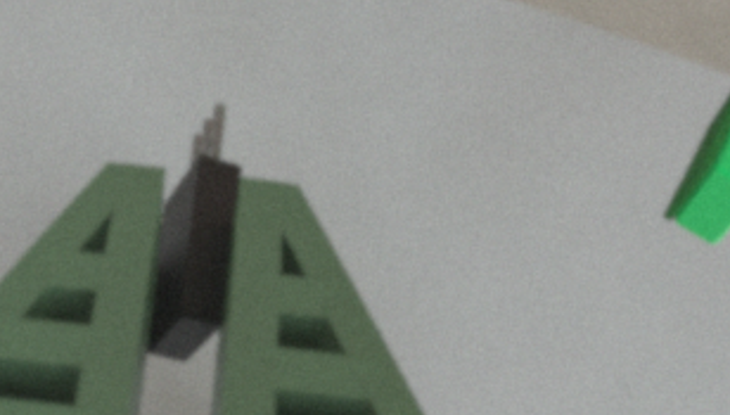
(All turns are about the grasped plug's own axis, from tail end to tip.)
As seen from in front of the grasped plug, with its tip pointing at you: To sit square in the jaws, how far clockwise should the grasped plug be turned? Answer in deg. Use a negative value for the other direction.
16.6
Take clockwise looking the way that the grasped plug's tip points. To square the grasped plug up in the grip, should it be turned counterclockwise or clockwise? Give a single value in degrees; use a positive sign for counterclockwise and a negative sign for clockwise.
16.6
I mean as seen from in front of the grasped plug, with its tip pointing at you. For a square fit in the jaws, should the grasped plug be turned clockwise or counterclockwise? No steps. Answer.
Clockwise
